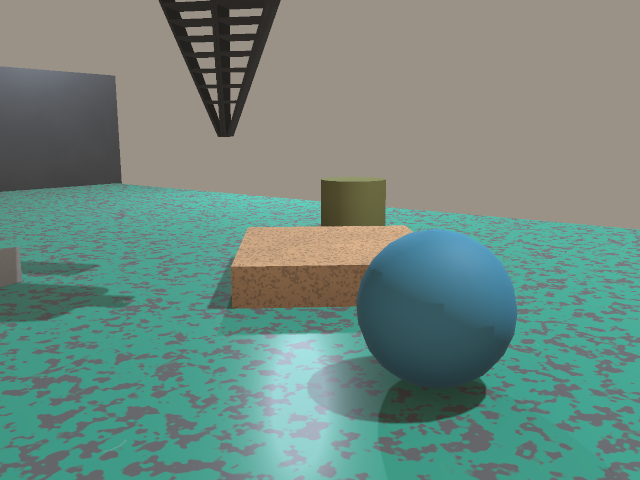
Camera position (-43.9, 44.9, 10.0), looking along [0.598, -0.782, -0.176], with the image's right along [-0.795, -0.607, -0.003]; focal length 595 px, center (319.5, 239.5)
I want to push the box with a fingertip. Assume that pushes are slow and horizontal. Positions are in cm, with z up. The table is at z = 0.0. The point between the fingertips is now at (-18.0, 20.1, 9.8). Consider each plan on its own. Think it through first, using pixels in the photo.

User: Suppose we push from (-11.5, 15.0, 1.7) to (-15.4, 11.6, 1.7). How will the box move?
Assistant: Center of mass: (333, 259)
Path: (217, 246) to (287, 246)
Looking along the push, its line passes 3.0 cm left of the center of mass.
Pushing on the left turns it clockwise.
Answer: It slides, and turns clockwise by about 15° (seen from above).

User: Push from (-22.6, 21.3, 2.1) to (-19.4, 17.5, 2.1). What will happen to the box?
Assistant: Center of mass: (333, 259)
Path: (272, 280) to (274, 261)
Looking along the push, its line passes 4.0 cm left of the center of mass.
Pushing on the left turns it clockwise.
Answer: It slides, and turns clockwise by about 10° (seen from above).

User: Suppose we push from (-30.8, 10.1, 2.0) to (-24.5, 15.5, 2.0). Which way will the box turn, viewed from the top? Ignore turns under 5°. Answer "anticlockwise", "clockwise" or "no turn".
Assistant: Center of mass: (333, 259)
Path: (495, 265) to (361, 266)
Looking along the push, its line passes 5.8 cm left of the center of mass.
Pushing on the left turns it clockwise.
Answer: clockwise

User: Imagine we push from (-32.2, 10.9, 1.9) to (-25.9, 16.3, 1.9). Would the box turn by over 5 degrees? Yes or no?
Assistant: Center of mass: (333, 259)
Path: (513, 272) to (373, 274)
Looking along the push, its line passes 7.3 cm left of the center of mass.
Pushing on the left turns it clockwise.
Answer: Yes

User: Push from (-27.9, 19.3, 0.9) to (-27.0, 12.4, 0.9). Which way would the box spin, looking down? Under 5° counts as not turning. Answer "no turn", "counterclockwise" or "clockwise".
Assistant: Center of mass: (333, 259)
Path: (373, 309) to (421, 281)
Looking along the push, its line passes 7.0 cm right of the center of mass.
Pushing on the right turns it counterclockwise.
Answer: counterclockwise

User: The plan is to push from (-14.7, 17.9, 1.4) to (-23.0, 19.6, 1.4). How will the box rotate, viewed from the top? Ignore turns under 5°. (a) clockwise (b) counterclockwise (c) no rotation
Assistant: Center of mass: (333, 259)
Path: (218, 263) to (298, 287)
Looking along the push, its line passes 7.0 cm right of the center of mass.
Pushing on the right turns it counterclockwise.
Answer: b

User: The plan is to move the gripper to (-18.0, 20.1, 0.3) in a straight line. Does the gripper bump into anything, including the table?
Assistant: Path of the gripper's tip: (225, 136) to (230, 293)
Height above the table: 9.8 cm to 0.3 cm
After 7.4 cm, a finger hits the box at (234, 260).
Answer: Yes.

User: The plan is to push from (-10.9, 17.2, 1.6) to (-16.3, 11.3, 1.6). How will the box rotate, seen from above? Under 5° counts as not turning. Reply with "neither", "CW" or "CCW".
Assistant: Center of mass: (333, 259)
Path: (188, 252) to (300, 248)
Looking along the push, its line passes 3.0 cm left of the center of mass.
Pushing on the left turns it clockwise.
Answer: CW
